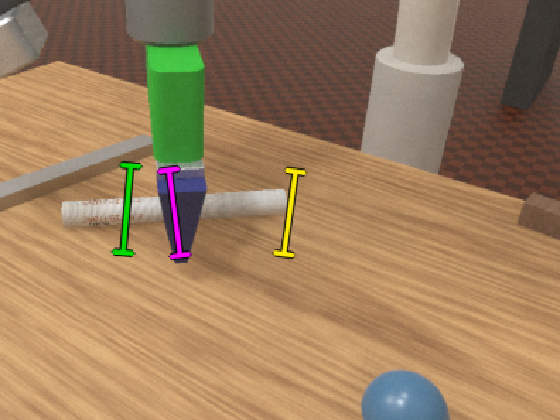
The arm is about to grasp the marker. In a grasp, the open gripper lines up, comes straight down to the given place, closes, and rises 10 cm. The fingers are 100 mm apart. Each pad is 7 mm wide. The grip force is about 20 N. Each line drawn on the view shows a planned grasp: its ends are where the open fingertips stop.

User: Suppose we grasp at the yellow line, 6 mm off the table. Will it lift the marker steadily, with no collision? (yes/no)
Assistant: no
